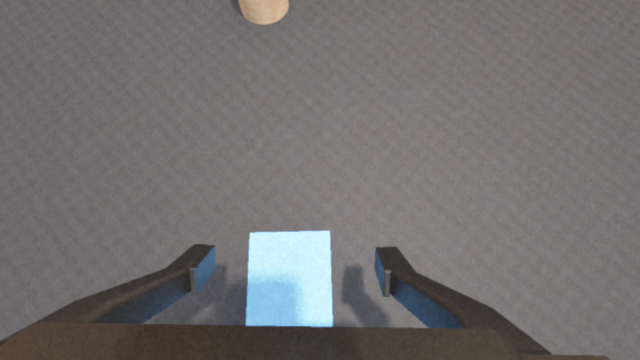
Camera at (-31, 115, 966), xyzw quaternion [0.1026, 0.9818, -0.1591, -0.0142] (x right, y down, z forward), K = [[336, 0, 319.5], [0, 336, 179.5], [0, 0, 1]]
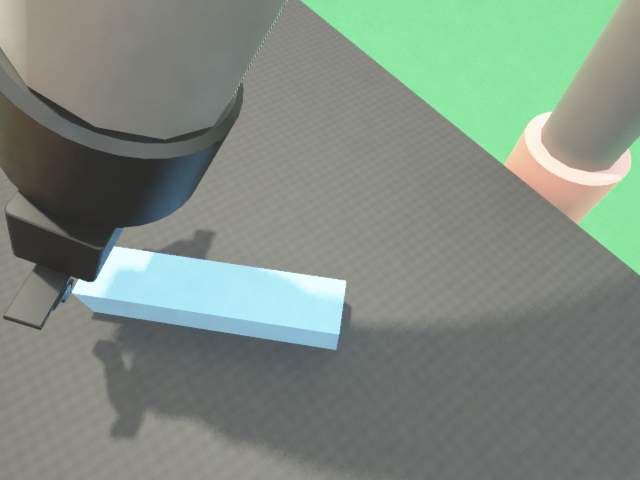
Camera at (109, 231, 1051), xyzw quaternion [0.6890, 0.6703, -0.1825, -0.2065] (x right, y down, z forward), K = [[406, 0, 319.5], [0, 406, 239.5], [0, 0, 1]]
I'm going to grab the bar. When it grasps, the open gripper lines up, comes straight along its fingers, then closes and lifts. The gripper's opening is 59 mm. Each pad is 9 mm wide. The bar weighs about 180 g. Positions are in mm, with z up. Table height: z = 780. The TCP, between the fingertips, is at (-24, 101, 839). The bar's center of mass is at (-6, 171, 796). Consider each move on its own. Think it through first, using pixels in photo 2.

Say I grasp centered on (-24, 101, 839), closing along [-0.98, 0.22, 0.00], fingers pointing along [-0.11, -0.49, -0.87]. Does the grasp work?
Open fingertips: (64, 286) and (111, 204)
Their height above the table: 59 mm
Way in: clear.
Between the pads: nothing. They close 29 mm short of it.
Answer: No

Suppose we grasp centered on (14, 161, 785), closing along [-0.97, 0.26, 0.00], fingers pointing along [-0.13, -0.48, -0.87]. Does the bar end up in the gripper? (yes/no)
Open fingertips: (183, 375) and (216, 292)
Their height above the table: 5 mm
Way in: a finger hits the bar at (240, 277).
Answer: no
